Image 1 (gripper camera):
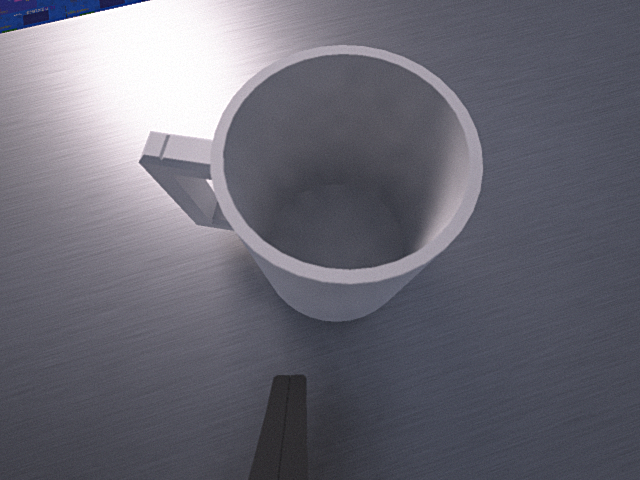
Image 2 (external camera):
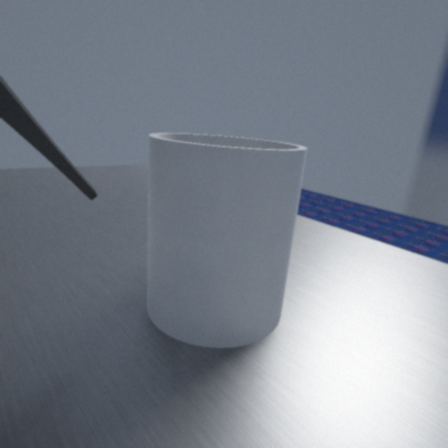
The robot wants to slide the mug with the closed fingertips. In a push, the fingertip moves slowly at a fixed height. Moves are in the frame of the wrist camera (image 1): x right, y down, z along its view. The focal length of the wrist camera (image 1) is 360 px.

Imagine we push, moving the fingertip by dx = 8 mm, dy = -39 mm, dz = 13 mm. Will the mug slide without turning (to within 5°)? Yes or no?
Yes

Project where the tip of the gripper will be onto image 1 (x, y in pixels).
[317, 249]

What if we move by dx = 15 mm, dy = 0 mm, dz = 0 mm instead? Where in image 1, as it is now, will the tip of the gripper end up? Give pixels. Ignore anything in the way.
[341, 379]

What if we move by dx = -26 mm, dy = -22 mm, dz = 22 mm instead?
[223, 294]
